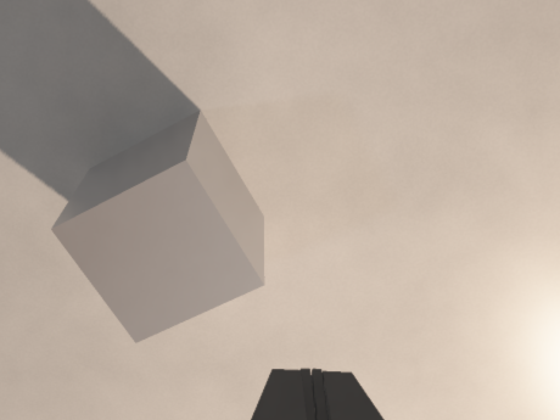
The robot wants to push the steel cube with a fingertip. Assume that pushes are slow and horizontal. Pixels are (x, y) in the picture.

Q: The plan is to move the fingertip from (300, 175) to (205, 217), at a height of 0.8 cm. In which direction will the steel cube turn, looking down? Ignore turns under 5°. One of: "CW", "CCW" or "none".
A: CW
